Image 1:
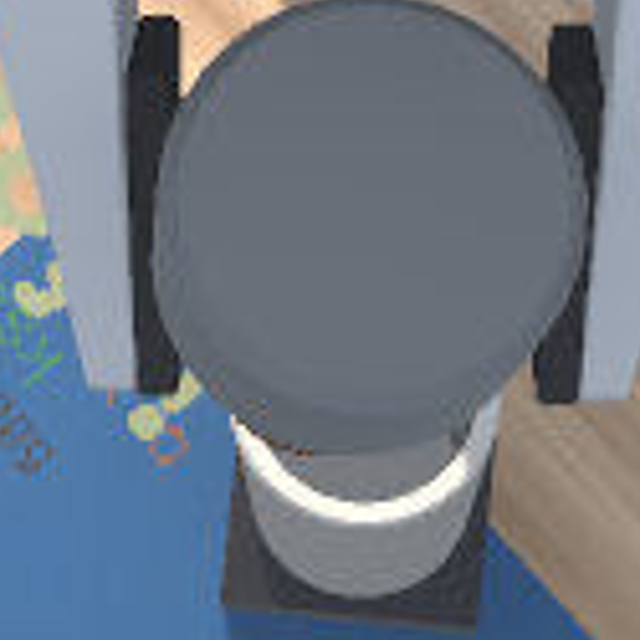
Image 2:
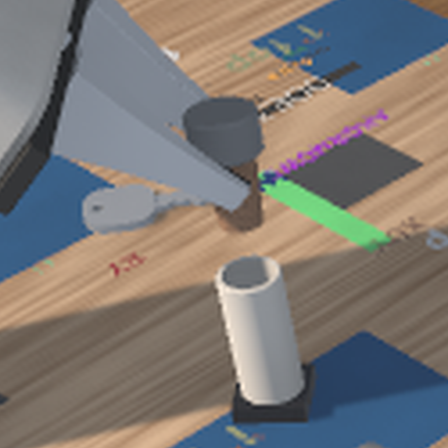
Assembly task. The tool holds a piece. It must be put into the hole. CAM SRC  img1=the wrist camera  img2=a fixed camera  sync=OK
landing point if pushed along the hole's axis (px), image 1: (315, 415)
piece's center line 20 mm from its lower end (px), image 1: (344, 274)
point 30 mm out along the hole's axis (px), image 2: (229, 186)
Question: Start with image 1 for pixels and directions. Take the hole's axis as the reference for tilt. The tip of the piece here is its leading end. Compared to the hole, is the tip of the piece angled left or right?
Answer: Left.
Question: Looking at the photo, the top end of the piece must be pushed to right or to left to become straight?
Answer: left
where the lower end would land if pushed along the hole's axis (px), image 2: (253, 279)
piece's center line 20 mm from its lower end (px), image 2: (228, 159)
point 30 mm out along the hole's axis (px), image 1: (369, 288)
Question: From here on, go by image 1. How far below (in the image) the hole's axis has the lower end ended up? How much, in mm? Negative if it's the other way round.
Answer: 2
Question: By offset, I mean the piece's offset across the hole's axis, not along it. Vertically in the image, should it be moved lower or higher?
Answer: Higher
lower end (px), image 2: (241, 223)
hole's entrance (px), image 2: (248, 273)
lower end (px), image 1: (312, 355)
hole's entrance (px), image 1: (365, 391)
